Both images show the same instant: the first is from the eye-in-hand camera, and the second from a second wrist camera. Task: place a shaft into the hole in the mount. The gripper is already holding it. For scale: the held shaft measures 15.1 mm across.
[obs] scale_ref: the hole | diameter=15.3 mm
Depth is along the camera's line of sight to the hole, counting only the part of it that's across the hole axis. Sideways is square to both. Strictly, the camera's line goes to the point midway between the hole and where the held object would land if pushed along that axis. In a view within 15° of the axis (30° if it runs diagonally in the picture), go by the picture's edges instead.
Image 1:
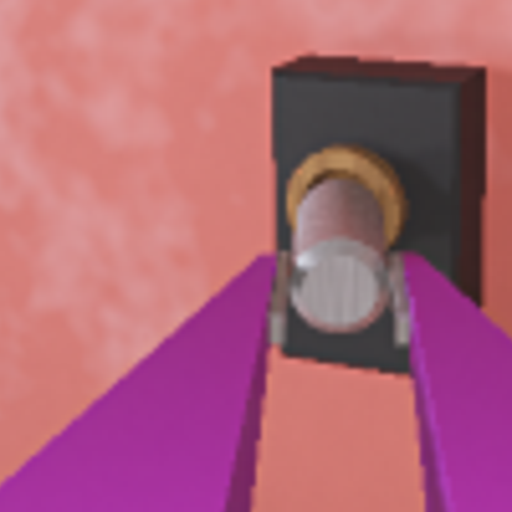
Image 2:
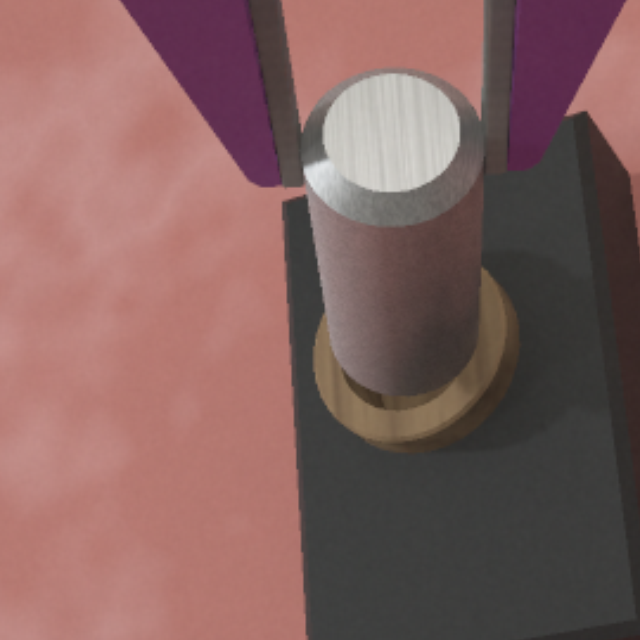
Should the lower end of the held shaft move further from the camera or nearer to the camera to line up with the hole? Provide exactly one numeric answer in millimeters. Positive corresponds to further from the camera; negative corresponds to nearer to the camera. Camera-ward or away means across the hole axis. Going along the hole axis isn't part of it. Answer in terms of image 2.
+1.0
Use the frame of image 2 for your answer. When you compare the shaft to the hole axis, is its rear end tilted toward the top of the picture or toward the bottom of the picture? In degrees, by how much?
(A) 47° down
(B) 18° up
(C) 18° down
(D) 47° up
B
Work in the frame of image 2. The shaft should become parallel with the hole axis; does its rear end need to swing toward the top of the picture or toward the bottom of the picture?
down
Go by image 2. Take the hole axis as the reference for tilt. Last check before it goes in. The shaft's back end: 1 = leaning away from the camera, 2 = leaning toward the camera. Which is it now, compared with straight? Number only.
2
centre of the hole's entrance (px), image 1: [341, 209]
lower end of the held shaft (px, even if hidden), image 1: [340, 217]
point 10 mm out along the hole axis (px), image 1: [318, 226]
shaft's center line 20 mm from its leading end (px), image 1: [340, 253]
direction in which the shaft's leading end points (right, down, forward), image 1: [-0.01, -0.21, 0.98]
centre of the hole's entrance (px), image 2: [405, 340]
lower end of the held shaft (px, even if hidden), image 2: [404, 336]
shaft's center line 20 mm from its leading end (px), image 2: [398, 240]
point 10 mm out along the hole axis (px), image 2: [364, 304]
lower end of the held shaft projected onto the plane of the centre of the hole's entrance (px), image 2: [413, 344]
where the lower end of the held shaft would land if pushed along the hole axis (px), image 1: [345, 213]
